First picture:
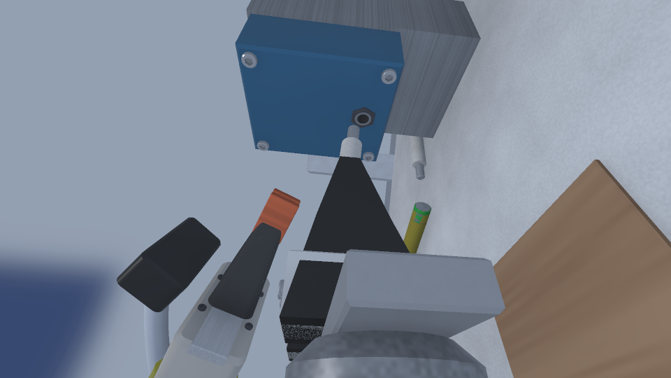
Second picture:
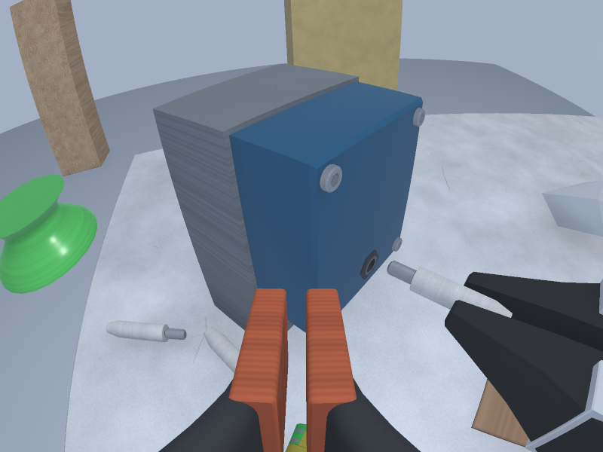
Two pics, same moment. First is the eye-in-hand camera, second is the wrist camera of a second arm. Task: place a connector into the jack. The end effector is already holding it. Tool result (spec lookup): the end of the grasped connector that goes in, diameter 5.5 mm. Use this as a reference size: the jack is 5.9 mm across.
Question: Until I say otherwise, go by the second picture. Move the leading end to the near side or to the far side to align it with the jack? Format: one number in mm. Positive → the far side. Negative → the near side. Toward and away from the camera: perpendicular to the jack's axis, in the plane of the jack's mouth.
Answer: 3.2
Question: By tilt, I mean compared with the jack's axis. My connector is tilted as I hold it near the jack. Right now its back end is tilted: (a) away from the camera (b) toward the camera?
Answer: b
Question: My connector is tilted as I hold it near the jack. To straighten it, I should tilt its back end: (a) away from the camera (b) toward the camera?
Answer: a
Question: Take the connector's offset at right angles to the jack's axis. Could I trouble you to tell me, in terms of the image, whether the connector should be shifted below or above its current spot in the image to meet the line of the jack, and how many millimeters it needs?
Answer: Below, 2.9 mm
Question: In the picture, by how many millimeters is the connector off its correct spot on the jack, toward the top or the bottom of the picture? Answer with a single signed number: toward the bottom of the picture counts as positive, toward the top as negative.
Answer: -2.9 mm
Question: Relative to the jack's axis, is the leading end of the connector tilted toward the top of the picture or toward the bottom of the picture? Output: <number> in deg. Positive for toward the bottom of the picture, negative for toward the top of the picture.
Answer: 2
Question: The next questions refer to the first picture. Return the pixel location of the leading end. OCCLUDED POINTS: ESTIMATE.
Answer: (354, 128)
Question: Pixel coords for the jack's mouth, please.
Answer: (363, 119)
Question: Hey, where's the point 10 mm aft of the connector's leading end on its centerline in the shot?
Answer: (352, 143)
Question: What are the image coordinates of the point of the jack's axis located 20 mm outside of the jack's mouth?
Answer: (362, 148)
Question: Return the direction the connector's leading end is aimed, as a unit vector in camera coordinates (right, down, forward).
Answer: [0.12, -0.79, 0.60]
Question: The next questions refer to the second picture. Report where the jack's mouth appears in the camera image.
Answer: (371, 265)
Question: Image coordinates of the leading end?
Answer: (389, 266)
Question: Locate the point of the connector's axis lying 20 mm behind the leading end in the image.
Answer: (438, 288)
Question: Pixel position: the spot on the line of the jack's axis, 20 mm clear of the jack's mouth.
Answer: (416, 289)
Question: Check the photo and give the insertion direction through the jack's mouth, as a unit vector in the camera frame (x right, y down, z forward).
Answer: [-0.76, -0.40, 0.51]
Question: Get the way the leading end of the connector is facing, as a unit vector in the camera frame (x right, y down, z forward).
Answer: [-0.76, -0.35, 0.55]
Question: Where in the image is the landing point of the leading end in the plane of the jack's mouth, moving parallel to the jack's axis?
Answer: (372, 257)
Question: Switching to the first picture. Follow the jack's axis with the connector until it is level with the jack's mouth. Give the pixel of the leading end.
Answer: (354, 117)
